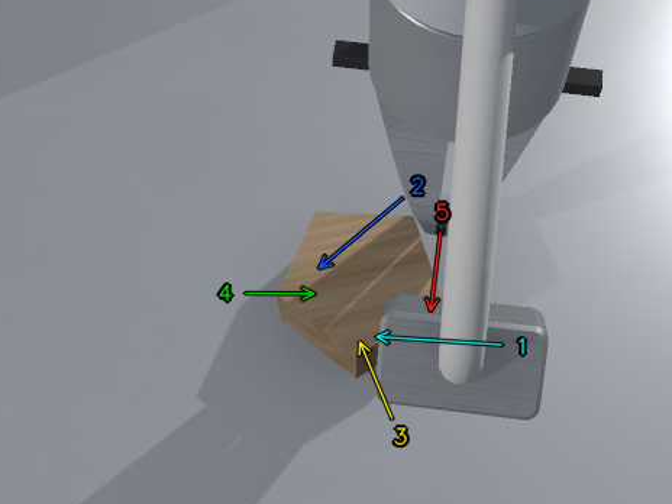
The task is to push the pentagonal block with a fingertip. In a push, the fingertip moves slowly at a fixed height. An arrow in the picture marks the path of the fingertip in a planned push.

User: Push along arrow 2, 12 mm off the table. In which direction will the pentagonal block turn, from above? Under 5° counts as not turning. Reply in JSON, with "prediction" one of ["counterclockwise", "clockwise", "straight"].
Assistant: {"prediction": "counterclockwise"}
